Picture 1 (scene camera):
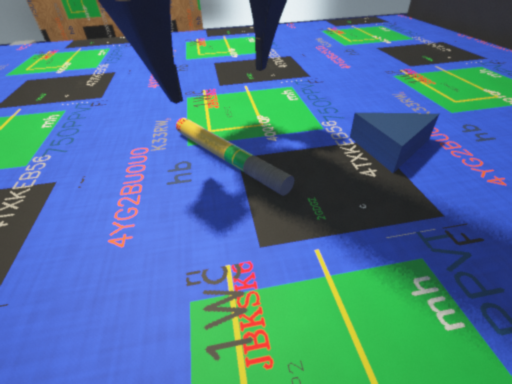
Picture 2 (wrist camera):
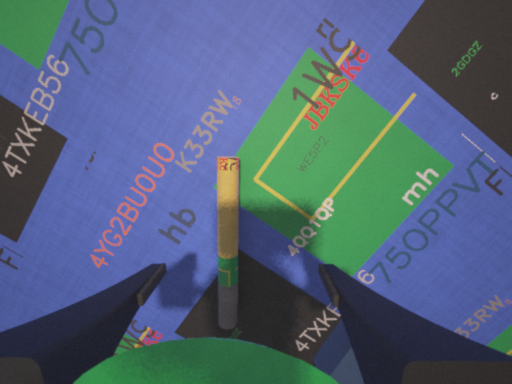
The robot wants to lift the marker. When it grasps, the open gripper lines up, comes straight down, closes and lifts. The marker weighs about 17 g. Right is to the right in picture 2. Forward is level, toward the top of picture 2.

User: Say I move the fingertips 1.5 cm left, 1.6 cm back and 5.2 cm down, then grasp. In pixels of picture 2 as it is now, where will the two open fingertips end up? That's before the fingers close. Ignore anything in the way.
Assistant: (175, 248) and (280, 248)

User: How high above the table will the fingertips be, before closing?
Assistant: 0.7 cm

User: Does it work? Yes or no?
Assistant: Yes

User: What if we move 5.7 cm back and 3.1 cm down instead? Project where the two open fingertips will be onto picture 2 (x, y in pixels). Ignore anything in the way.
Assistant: (190, 312) and (302, 313)

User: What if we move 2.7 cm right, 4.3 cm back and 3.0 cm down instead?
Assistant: (225, 297) and (341, 297)
